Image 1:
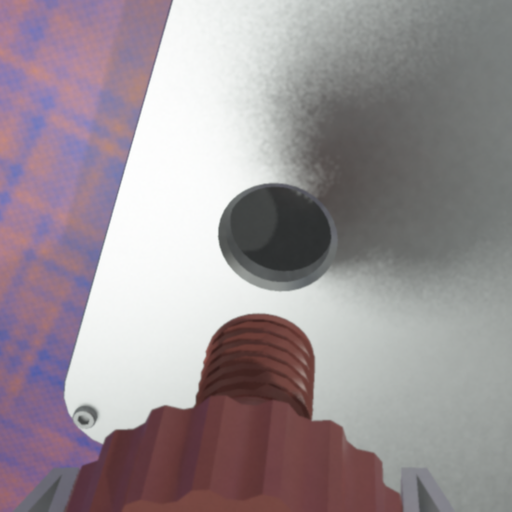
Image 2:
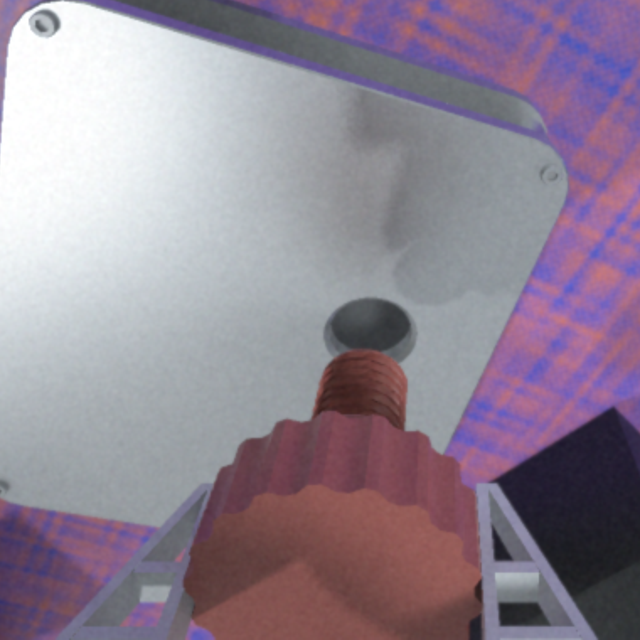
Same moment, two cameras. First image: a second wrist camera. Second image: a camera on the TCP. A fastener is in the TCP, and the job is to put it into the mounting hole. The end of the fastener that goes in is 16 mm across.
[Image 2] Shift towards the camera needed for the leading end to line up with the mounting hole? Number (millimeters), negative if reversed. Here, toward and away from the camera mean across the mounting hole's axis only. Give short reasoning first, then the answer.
Image 2: leading end at x=364, y=383, mounting hole at x=370, y=335
Image 1: leading end at x=261, y=355, mounting hole at x=277, y=238
Let g be the gap along the axis, d the offset away from image 2's camera, and s the offset to the right in image 2
s ≈ -1.2 mm
In image 2 it looks 8.5 mm out along the axis: 0.61 g + 0.79 d = 8.5
In image 1 it looks 16.6 mm out along the axis: 0.47 g - 0.85 d + 0.22 s = 16.6
Solving: g = 23.1 mm, d = -7.1 mm
Answer: -7.1
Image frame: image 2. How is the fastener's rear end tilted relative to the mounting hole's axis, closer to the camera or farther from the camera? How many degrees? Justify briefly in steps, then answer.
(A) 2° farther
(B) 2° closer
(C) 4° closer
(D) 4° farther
If it were straight, the fastener would be seen about 41° from end-on
It's seen about 37° from end-on
Its rear end leans 41 - 37 = 4° closer to the camera, so its leading end points farther from the camera
Answer: C
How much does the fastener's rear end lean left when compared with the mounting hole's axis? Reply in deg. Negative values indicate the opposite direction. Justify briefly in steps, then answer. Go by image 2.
Leading end at x=364, y=383
30 mm back along its center line: x=346, y=509
If it were straight, that would be at x=362, y=520
The difference has a component of 16.0 px left
At about 6.87 px/mm, that's 16.0 / 6.87 = 2.3 mm
Its rear end leans asin(2.3 / 30) = 4° that way, so its leading end points right
Answer: +4
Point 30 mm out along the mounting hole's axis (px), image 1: x=244, y=338
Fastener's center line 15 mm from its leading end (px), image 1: x=251, y=427
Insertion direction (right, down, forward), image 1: [0.07, -0.37, 0.93]
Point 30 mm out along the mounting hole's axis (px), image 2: x=370, y=440
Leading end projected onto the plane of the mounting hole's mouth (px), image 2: x=365, y=308
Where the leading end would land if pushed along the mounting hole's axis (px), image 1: x=283, y=277
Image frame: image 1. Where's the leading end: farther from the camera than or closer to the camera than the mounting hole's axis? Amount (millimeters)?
6.7 mm farther
